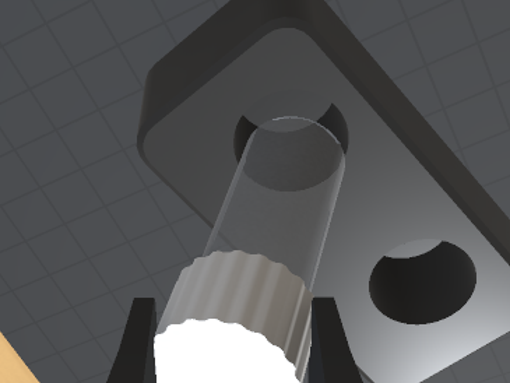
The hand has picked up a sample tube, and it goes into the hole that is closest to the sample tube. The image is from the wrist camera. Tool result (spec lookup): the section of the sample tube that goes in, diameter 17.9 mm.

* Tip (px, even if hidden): [295, 155]
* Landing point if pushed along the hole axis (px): [294, 147]

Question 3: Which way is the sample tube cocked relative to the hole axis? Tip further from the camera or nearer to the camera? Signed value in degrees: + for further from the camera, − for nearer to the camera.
-5
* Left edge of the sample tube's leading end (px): [252, 155]
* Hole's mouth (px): [290, 142]
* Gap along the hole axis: 3.3 mm

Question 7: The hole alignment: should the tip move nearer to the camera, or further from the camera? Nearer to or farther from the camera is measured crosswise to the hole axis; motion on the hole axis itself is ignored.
Nearer
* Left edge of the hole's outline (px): [233, 149]
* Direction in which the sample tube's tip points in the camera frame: [0.30, -0.67, 0.68]
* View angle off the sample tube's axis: 37°
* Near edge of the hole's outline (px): [284, 90]

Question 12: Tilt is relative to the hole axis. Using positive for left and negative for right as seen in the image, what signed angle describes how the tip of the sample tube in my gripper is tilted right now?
-15°

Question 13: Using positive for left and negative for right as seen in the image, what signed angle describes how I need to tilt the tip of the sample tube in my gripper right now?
15°
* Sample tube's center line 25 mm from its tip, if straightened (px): [304, 231]
